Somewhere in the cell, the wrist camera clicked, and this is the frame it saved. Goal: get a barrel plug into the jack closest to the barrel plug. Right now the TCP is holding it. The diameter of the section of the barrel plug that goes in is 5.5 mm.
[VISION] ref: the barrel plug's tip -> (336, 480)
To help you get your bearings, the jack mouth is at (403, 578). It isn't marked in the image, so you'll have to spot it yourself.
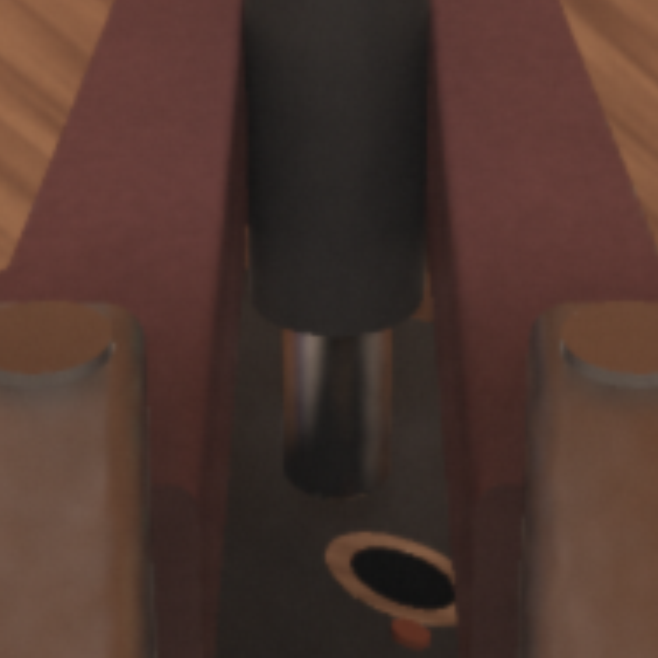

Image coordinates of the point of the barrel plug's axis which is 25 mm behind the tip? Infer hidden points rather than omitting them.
(336, 30)
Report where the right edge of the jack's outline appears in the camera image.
(456, 598)
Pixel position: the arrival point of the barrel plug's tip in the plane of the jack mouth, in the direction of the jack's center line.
(314, 544)
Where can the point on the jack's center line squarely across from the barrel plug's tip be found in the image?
(426, 514)
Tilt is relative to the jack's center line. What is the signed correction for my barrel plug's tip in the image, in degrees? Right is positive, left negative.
-15.8°
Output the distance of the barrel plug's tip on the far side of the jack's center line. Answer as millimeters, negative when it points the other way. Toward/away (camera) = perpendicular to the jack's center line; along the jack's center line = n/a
0
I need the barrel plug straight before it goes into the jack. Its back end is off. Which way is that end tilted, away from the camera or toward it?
Toward the camera.
